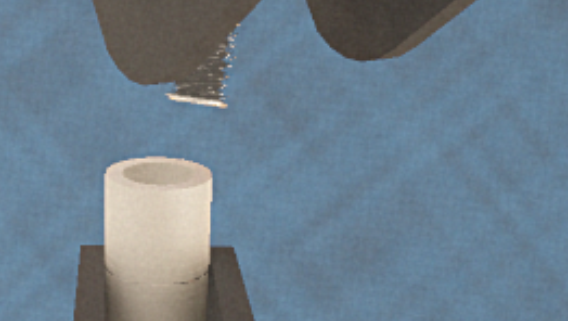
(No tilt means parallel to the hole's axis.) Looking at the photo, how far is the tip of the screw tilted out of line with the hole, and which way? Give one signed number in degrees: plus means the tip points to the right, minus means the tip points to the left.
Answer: -7°
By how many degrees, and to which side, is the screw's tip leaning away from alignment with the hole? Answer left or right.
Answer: 7 degrees, left
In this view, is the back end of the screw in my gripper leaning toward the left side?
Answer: No
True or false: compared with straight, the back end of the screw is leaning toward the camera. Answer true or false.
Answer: false
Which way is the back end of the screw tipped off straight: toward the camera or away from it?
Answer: The back end is tipped away from the camera.
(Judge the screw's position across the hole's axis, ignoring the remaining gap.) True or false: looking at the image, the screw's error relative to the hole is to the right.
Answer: True
